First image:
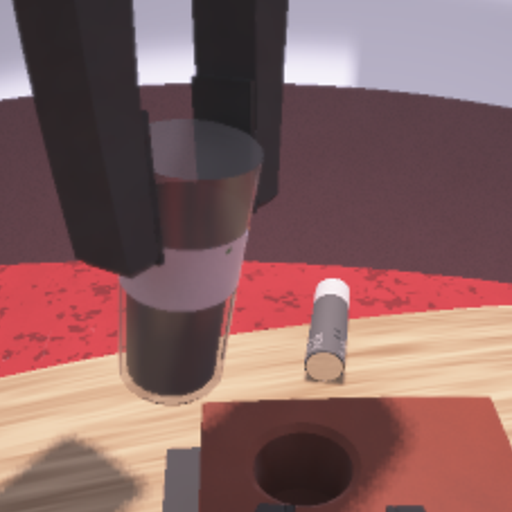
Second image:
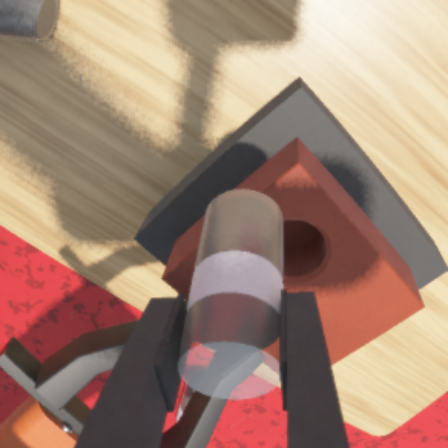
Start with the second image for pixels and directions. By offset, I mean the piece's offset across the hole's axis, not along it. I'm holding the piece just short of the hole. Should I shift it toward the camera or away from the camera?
I should shift it away from the camera.
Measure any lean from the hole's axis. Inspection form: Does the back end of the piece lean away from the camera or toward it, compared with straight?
The back end leans 12° away from the camera.
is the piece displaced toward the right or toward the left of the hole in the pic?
toward the left
